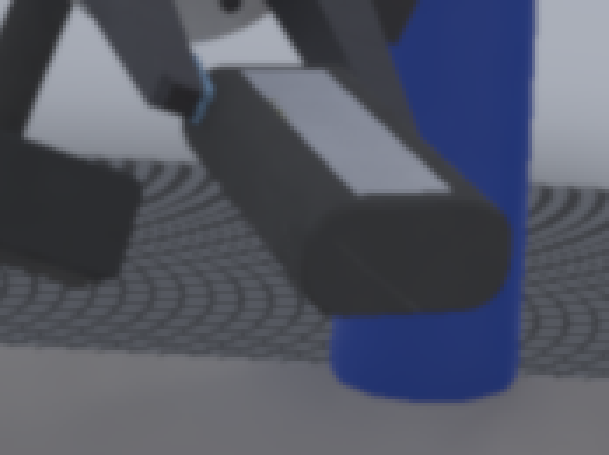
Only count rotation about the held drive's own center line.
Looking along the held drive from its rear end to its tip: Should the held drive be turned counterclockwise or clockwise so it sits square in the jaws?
counterclockwise

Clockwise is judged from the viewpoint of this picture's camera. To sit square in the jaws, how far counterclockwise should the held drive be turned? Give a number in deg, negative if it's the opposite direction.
-19

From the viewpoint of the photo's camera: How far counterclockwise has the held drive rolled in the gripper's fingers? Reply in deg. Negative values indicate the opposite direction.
19
